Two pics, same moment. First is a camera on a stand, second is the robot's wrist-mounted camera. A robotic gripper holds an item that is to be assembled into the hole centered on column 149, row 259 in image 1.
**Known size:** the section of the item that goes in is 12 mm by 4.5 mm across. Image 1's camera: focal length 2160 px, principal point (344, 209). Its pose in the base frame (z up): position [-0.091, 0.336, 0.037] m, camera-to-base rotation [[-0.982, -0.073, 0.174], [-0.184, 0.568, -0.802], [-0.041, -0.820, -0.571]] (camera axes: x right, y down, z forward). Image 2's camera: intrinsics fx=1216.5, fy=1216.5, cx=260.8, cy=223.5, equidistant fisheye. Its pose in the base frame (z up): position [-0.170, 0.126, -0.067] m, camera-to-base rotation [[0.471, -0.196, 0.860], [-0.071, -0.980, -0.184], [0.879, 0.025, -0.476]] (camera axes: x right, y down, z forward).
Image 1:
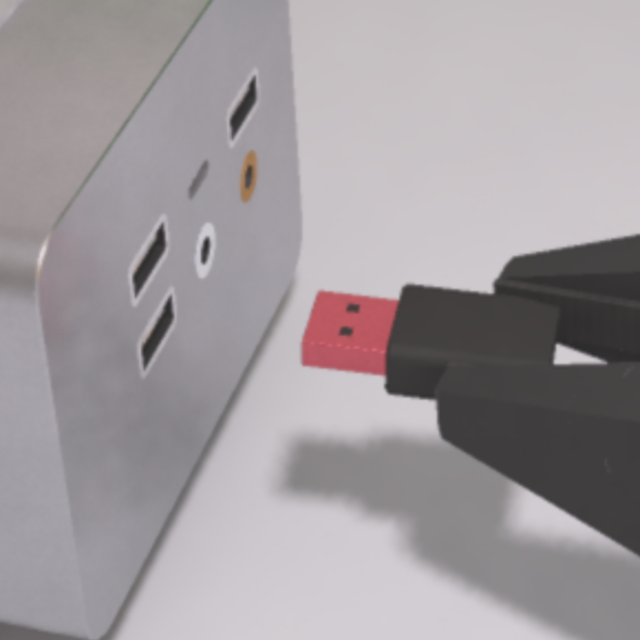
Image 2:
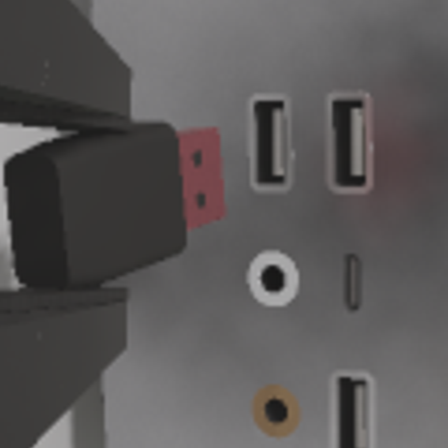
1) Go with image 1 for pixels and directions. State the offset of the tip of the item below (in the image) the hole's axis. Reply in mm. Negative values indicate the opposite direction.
6.1
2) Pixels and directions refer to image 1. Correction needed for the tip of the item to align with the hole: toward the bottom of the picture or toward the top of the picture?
up
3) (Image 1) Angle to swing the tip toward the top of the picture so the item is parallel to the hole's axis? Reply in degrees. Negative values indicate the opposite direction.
1
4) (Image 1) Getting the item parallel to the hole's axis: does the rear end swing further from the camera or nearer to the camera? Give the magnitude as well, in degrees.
7 deg nearer
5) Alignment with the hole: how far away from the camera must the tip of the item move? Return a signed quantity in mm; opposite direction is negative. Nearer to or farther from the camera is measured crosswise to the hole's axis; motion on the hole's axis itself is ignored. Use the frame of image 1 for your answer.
-8.9
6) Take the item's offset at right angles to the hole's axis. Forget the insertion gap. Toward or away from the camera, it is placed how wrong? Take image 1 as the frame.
Too far away from the camera
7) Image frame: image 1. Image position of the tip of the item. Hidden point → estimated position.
(309, 327)
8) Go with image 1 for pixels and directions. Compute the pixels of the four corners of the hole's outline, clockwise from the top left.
(163, 219), (166, 248), (134, 300), (131, 271)
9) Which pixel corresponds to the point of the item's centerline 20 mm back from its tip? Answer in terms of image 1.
(450, 344)
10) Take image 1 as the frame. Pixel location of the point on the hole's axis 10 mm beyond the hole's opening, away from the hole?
(217, 269)
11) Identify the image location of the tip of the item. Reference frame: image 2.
(209, 172)
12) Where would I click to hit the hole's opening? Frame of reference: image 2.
(349, 142)
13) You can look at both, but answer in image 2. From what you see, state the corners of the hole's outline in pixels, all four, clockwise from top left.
(332, 98), (364, 98), (366, 186), (334, 185)
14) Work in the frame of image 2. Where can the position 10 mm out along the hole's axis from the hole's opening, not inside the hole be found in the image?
(318, 144)
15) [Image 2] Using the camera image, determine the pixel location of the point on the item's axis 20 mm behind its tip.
(115, 199)
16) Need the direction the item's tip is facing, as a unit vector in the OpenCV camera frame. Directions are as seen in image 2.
[0.52, -0.20, 0.83]
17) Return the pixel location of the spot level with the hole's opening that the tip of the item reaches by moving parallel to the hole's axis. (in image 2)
(285, 163)
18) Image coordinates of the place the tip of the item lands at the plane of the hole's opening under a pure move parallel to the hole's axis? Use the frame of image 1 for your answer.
(163, 305)
